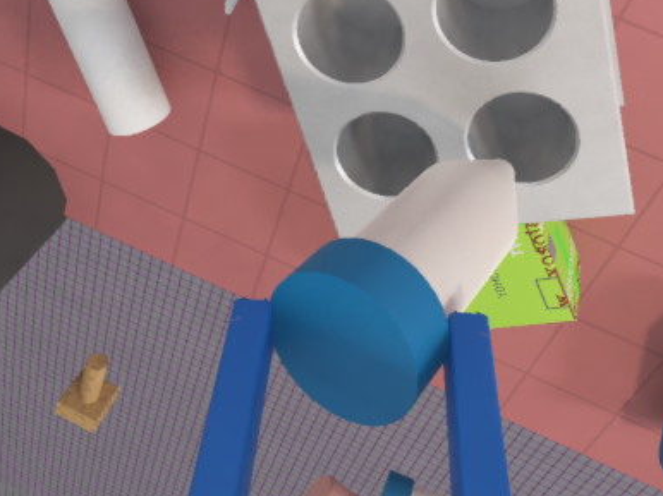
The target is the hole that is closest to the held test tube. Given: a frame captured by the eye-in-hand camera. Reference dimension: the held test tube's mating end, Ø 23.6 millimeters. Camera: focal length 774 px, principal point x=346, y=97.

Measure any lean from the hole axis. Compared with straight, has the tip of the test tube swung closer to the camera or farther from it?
farther
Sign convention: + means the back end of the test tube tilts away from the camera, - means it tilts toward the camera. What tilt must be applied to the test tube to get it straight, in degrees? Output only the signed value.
+7
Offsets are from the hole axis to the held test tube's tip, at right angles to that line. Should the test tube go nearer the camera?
Yes
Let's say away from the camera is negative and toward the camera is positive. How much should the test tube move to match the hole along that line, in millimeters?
+4.8 mm
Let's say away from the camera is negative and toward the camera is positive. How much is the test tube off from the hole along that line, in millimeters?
-4.8 mm
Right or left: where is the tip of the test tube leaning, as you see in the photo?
right
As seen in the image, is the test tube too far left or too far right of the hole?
Too far left
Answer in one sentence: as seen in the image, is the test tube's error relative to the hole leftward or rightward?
Its error is leftward.
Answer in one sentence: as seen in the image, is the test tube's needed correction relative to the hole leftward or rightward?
Its needed correction is rightward.
